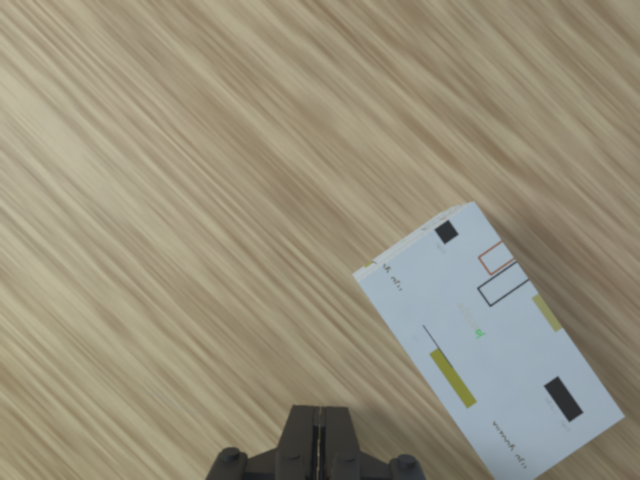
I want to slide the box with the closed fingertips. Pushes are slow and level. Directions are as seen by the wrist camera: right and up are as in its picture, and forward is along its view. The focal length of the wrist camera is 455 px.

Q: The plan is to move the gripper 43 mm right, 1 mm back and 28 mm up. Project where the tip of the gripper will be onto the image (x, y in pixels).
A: (447, 355)

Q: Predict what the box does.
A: It slides along with almost no turn.
